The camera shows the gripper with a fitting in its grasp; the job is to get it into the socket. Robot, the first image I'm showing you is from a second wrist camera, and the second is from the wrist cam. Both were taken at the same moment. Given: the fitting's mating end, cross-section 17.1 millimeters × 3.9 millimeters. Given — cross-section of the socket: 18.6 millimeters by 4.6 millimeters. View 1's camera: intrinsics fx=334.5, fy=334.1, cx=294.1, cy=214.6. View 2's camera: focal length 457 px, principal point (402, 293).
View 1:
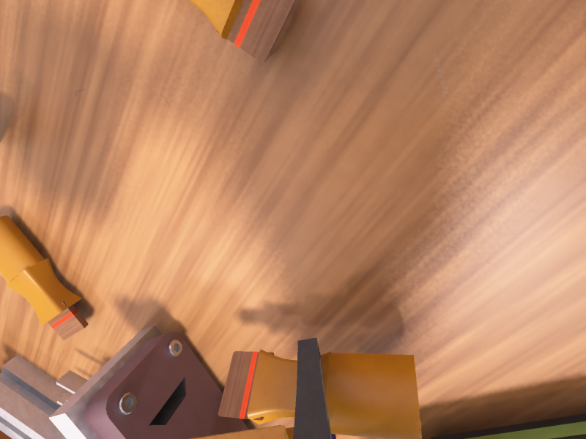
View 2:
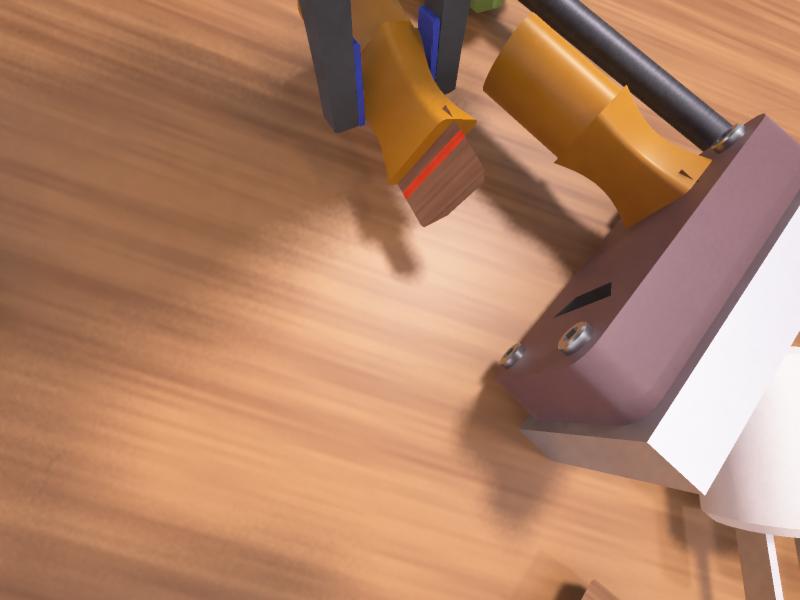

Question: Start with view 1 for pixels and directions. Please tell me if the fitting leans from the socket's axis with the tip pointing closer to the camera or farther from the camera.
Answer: Closer
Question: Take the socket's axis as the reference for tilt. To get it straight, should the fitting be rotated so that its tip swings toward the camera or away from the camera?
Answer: Away from the camera
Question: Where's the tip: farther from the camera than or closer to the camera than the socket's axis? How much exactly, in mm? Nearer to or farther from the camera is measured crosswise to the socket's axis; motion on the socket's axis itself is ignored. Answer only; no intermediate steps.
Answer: 2.3 mm closer
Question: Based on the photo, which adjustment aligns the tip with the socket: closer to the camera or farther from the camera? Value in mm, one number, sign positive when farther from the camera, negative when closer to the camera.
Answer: 2.3
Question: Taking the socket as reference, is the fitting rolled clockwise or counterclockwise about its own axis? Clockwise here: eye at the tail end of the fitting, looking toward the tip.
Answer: Counterclockwise
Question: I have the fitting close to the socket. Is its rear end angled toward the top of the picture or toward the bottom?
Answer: Bottom
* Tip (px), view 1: (228, 383)
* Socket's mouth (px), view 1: (172, 404)
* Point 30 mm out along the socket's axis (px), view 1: (240, 388)
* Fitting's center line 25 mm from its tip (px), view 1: (312, 389)
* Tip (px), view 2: (458, 200)
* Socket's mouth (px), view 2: (585, 299)
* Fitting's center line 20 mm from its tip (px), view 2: (404, 108)
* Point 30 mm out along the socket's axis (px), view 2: (458, 183)
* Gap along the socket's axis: 27.8 mm
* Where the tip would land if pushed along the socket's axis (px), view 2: (578, 310)
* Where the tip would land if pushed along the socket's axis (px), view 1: (166, 399)
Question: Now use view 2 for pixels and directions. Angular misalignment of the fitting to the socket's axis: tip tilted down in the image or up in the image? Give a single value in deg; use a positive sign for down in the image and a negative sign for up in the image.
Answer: 16
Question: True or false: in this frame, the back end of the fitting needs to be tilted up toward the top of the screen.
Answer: False
